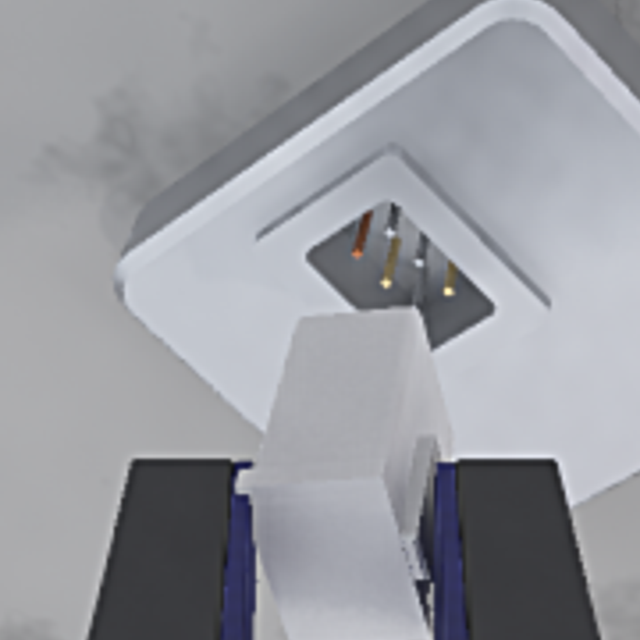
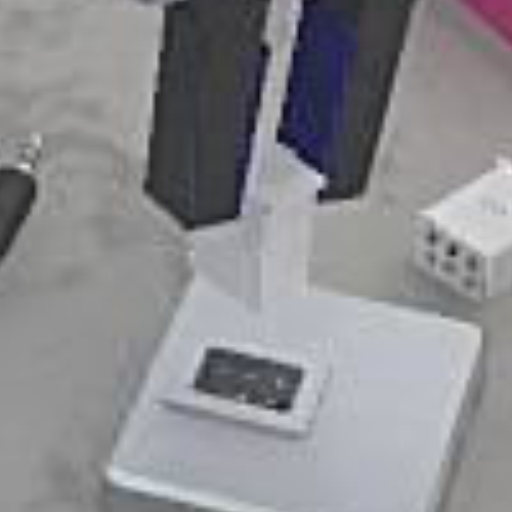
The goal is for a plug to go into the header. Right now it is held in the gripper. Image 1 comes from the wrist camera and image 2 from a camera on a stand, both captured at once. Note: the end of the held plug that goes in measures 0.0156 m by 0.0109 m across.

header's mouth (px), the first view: [400, 282]
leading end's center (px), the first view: [376, 381]
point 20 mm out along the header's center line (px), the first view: [369, 422]
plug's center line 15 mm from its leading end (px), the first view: [349, 503]
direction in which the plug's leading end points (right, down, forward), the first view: [0.16, -0.55, 0.82]
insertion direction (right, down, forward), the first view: [0.16, -0.55, 0.82]
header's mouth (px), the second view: [248, 379]
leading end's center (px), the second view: [247, 277]
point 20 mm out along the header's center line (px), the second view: [257, 280]
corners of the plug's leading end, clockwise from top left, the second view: [186, 267], [235, 238], [308, 287], [259, 317]
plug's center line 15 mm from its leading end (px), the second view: [254, 201]
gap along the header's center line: 18.2 mm
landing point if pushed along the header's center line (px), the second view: [239, 366]
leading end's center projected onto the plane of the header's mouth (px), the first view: [404, 256]

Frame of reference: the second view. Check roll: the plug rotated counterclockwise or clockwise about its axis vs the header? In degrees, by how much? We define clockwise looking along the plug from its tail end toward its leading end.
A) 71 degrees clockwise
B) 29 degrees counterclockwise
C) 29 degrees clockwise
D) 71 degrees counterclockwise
C

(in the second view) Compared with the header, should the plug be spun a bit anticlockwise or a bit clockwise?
anticlockwise

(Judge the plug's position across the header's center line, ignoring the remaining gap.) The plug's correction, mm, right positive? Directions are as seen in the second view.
1.5 mm

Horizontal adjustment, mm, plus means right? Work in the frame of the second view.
1.5 mm

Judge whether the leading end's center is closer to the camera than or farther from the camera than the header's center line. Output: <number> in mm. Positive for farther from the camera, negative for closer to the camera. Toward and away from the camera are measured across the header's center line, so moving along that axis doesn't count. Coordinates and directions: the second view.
2.8

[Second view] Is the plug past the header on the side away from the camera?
Yes

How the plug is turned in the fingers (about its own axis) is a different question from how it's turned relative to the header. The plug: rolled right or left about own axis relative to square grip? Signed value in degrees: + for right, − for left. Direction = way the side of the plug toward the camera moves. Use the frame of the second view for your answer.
14
